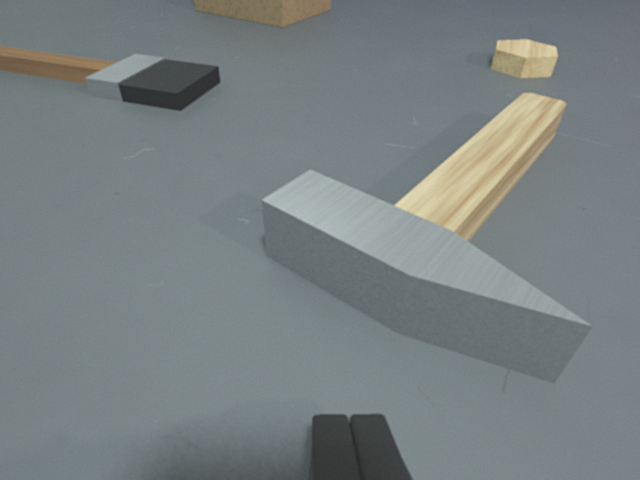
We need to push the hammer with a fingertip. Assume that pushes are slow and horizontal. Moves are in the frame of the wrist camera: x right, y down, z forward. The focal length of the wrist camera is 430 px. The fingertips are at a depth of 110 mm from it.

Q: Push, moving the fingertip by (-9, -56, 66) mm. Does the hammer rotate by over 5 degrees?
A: Yes.
